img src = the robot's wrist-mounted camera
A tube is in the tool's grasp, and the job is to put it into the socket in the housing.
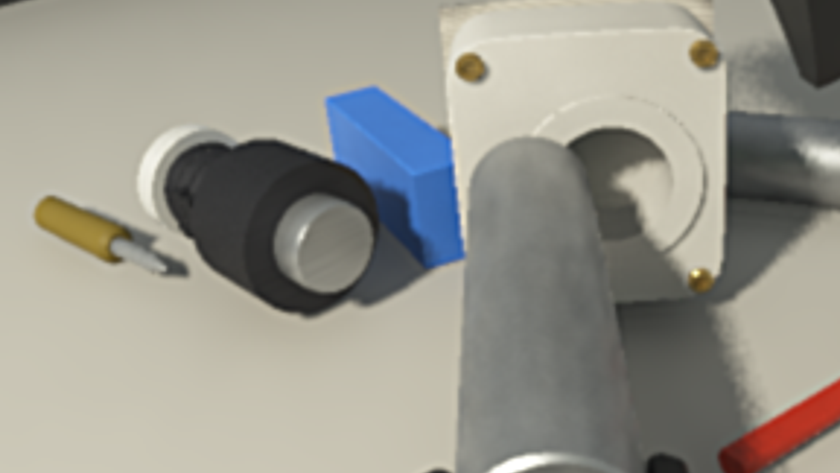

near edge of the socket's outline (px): [602, 127]
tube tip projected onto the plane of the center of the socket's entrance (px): [528, 184]
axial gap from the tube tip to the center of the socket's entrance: 4.4 mm

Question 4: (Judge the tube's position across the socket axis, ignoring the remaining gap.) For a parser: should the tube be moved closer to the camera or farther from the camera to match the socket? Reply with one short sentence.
It should be moved farther from the camera.

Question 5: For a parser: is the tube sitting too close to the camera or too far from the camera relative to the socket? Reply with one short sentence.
It is too close to the camera.
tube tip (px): [529, 192]
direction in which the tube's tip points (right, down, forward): [-0.01, -0.64, 0.77]
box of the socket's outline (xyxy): [547, 126, 672, 241]
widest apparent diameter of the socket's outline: 126 px
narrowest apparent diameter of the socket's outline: 114 px
